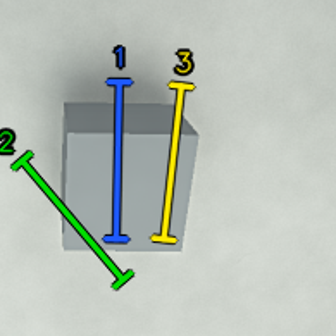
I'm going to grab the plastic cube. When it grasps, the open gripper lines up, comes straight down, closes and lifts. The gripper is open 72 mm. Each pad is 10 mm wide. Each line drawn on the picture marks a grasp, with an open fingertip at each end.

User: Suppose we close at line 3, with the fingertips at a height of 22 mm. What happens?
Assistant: It's held firmly, and lifts cleanly.
